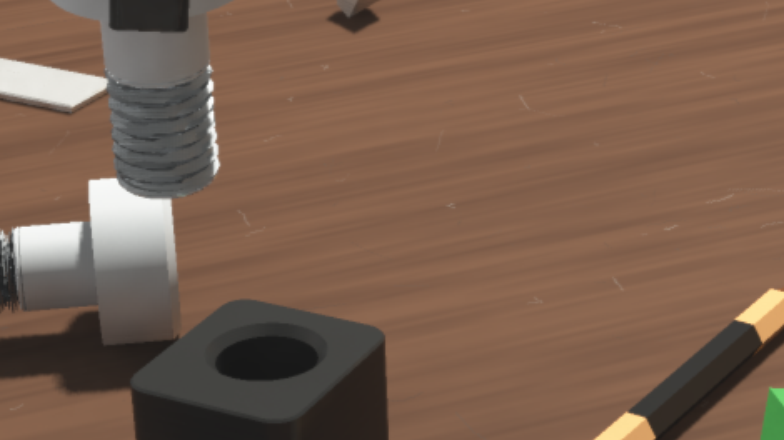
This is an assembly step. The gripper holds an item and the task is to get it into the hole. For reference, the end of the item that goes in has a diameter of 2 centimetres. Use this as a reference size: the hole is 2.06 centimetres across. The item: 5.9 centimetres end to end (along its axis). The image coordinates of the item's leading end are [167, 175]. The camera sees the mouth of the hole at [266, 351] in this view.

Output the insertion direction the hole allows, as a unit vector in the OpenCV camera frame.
[0.05, 0.90, 0.44]
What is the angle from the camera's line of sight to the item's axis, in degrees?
60°
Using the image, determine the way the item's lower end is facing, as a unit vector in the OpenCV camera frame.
[0.05, 0.85, 0.53]
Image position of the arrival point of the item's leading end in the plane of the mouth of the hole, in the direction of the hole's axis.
[183, 369]
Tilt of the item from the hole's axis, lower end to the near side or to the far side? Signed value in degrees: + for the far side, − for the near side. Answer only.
6
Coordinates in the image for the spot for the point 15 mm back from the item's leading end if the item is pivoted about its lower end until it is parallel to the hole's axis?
[161, 101]
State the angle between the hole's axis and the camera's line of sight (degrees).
62°
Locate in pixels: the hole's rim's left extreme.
[214, 355]
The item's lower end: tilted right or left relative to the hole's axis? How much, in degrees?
0°
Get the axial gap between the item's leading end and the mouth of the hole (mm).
41.8 mm
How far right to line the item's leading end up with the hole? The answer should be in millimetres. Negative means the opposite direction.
16.5
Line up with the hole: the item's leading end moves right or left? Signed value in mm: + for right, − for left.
16.5
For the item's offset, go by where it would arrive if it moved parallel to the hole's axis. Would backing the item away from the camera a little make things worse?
No
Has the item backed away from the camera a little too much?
No
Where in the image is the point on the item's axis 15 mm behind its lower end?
[161, 105]
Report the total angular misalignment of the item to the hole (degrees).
6°
